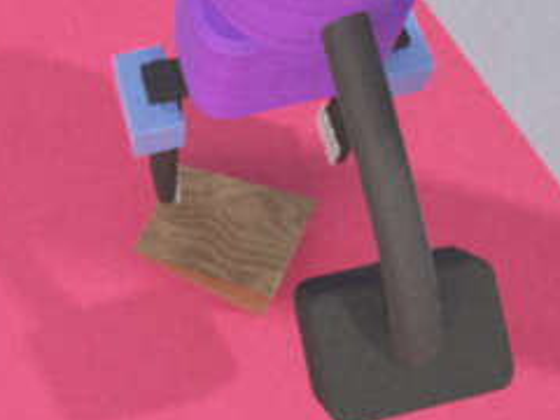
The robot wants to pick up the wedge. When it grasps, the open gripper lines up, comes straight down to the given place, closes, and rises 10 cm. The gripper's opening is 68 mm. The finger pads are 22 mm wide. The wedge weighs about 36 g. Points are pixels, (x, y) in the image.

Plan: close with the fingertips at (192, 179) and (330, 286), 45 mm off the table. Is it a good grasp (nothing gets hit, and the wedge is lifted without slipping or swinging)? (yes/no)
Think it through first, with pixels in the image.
Way in: clear.
Between the pads: nothing. They close 6 mm short of it.
Answer: no
